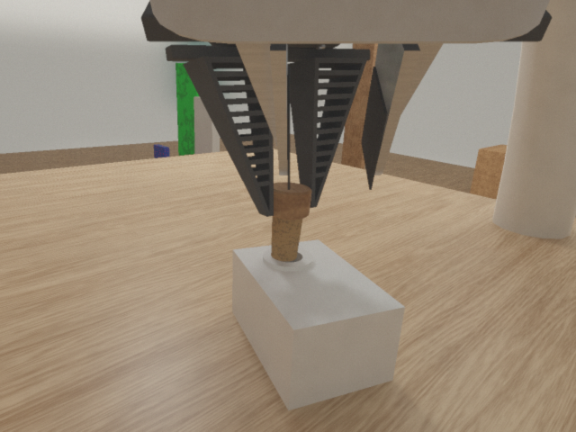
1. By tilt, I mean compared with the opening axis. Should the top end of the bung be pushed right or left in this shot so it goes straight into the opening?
Left.
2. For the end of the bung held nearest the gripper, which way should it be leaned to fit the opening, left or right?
left
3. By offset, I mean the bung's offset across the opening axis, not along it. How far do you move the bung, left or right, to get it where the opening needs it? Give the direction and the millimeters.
2.5 mm right
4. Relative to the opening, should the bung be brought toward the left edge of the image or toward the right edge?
It should be brought toward the right edge.
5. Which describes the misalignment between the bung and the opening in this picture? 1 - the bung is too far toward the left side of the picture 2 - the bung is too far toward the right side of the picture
1
